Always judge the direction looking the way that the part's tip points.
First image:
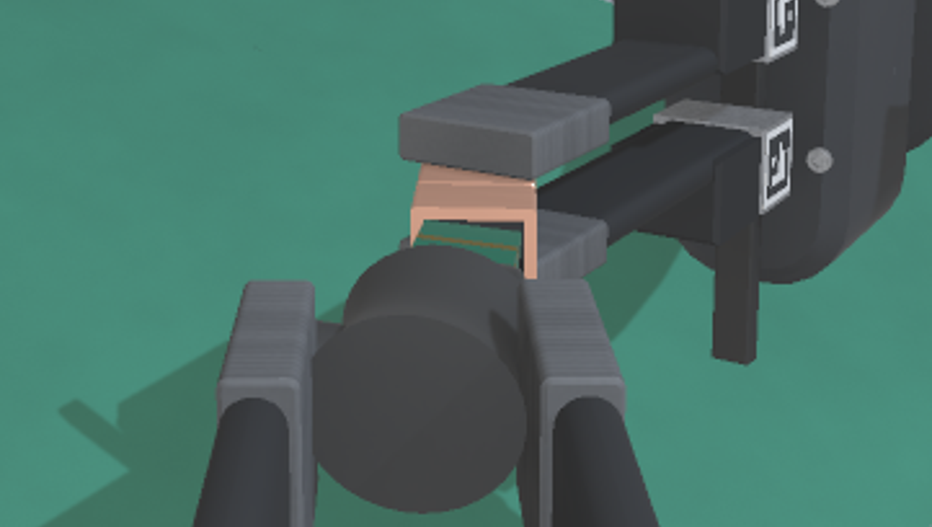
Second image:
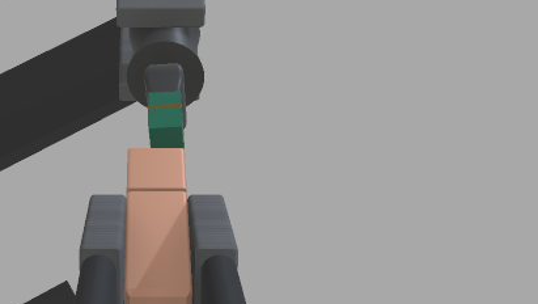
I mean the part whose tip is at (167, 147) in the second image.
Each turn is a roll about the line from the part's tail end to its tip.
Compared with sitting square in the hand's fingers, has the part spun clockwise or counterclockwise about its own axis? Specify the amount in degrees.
clockwise, 5°
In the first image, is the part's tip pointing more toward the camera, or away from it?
away
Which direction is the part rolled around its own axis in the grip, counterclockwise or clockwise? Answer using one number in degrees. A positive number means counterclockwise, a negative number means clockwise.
-5
